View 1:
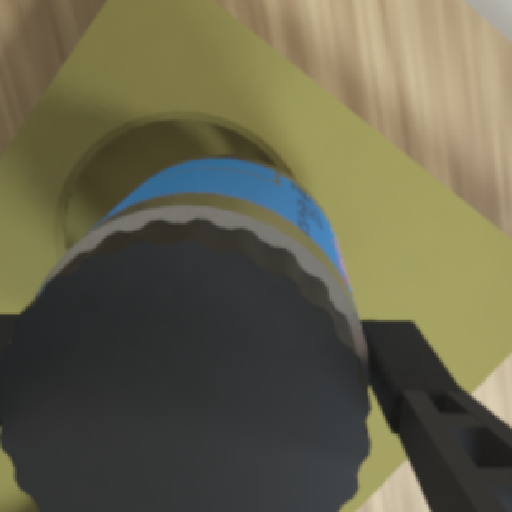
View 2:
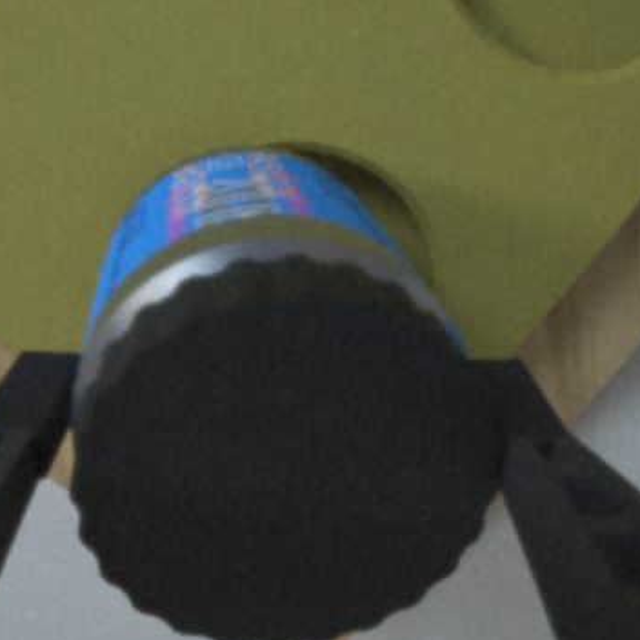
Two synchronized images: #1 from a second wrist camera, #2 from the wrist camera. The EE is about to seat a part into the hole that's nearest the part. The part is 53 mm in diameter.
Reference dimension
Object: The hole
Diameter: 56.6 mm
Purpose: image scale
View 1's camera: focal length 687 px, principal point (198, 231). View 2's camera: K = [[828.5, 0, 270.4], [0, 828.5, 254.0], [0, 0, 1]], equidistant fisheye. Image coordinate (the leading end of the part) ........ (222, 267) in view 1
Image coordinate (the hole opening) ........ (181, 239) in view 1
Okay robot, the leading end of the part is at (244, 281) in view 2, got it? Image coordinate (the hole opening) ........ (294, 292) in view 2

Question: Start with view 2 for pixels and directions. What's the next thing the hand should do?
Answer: Swing the part's tail end 7 degrees left and 2 degrees toward the camera, pivoting on its leading end. Move the part 10 mm right and 4 mm away from the camera. Then slide it straight in.
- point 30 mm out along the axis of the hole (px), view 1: (176, 285)
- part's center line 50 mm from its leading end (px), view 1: (195, 360)
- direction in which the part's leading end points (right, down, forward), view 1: [0.12, -0.24, 0.96]
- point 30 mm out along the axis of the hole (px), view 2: (298, 353)
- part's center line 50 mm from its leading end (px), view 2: (273, 413)
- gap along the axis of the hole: 7 mm
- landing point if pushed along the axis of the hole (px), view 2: (245, 270)
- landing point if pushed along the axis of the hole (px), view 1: (222, 258)
